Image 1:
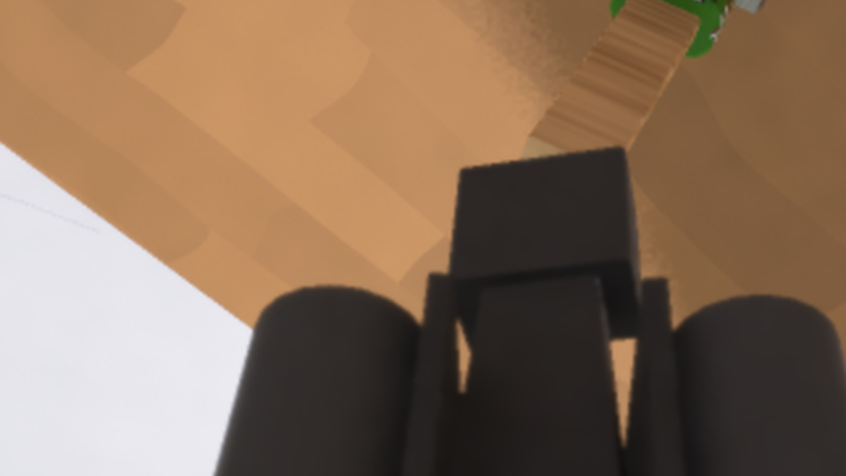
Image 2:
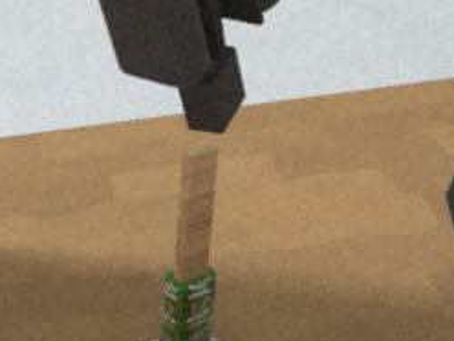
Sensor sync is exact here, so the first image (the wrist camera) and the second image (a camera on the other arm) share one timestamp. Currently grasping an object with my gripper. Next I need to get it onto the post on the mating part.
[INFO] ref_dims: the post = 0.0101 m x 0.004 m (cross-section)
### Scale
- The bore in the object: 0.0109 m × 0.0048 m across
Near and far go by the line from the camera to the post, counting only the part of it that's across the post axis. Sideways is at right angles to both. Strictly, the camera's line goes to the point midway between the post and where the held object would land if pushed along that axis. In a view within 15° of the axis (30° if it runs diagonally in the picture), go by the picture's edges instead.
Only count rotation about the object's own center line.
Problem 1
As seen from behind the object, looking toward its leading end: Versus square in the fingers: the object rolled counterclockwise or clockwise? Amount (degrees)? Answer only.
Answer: counterclockwise, 11°
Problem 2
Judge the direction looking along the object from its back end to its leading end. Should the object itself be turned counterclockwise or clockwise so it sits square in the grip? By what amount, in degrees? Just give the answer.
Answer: clockwise, 11°
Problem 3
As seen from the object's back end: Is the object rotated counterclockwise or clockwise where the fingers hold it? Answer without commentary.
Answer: counterclockwise
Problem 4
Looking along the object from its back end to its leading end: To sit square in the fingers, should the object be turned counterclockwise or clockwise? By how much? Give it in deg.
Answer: clockwise, 11°
